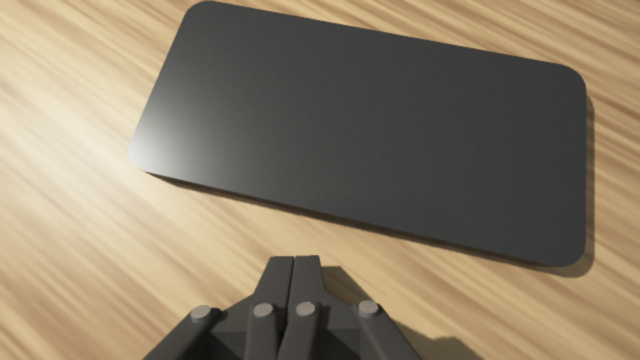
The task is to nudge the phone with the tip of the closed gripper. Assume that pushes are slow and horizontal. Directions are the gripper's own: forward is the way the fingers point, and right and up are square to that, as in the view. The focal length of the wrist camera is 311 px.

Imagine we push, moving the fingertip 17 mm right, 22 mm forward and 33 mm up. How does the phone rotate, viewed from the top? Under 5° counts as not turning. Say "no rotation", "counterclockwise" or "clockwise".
no rotation

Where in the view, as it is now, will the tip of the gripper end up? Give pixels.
(339, 158)
